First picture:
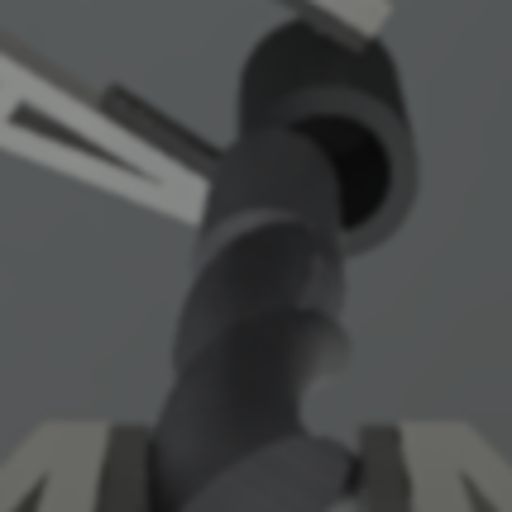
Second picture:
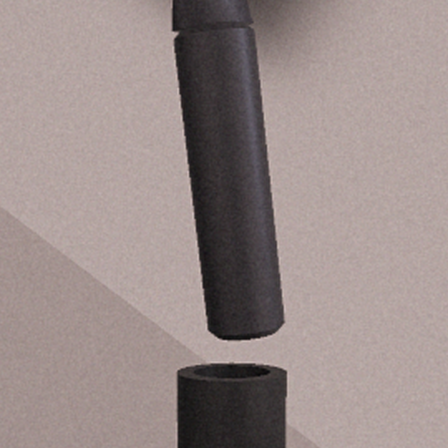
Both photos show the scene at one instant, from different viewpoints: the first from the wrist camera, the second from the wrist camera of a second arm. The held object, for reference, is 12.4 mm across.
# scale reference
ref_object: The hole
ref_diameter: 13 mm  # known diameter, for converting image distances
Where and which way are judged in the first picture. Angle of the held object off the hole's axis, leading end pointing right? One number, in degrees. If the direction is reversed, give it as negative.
+1
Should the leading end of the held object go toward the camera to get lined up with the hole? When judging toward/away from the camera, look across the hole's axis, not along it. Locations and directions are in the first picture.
no
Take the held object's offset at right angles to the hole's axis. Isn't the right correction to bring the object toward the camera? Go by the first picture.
No
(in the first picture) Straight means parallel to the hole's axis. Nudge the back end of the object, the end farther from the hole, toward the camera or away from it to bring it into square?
Away from it
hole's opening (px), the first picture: (328, 174)
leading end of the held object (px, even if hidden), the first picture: (272, 189)
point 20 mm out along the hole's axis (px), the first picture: (335, 239)
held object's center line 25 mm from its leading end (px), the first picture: (269, 237)
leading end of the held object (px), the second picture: (247, 333)
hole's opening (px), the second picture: (231, 371)
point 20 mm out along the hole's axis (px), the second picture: (231, 251)
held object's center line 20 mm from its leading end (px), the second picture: (233, 208)
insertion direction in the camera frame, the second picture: [0.00, 1.00, 0.08]
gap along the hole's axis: 7.1 mm
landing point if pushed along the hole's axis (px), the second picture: (247, 376)
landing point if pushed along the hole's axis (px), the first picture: (271, 167)
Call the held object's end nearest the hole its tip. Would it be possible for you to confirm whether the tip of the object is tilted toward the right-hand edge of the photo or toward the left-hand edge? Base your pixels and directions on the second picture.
It is tilted toward the right-hand edge.
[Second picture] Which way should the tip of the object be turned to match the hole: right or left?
Left
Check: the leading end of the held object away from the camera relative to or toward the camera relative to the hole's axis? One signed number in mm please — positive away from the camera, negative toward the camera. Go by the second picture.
-5.1
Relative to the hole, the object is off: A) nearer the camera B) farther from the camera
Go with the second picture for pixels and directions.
A
